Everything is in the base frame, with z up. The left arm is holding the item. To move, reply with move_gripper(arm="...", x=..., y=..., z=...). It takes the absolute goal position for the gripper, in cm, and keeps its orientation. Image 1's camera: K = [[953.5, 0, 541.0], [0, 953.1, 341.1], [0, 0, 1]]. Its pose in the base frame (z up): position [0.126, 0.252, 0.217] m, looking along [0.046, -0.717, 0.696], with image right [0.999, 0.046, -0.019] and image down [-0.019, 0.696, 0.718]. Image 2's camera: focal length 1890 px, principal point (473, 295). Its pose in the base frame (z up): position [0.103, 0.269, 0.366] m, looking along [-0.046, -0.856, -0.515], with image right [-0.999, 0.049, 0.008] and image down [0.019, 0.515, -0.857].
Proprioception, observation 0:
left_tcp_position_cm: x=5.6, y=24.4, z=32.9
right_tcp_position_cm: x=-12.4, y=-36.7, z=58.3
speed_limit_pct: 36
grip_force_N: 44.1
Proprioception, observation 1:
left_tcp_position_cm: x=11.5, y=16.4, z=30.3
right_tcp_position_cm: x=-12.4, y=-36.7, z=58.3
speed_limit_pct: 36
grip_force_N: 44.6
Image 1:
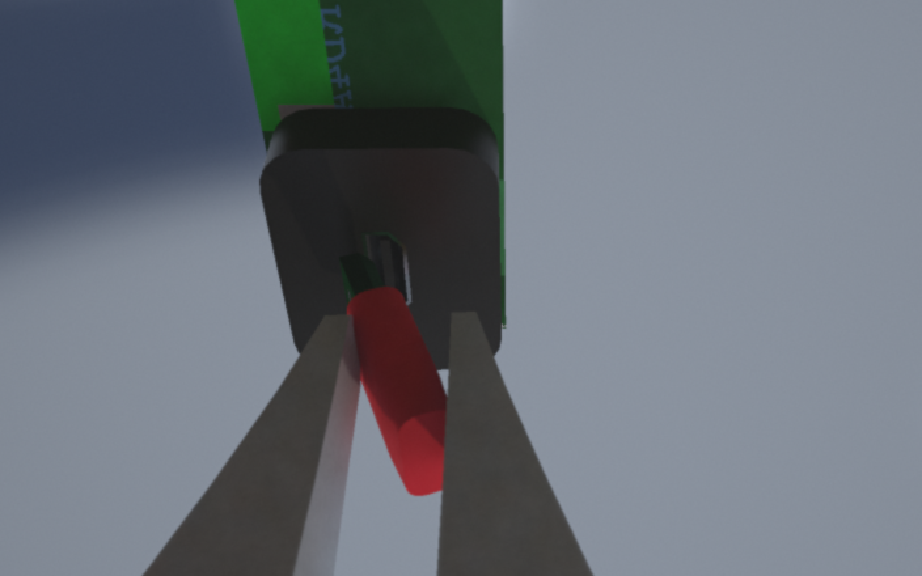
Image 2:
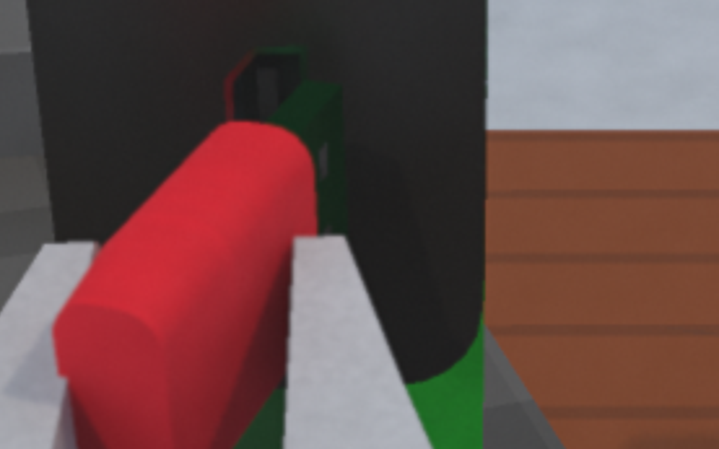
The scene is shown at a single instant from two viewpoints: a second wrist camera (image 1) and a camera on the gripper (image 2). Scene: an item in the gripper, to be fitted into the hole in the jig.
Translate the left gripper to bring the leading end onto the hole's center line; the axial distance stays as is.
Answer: move_gripper(arm="left", x=11.8, y=16.4, z=30.3)
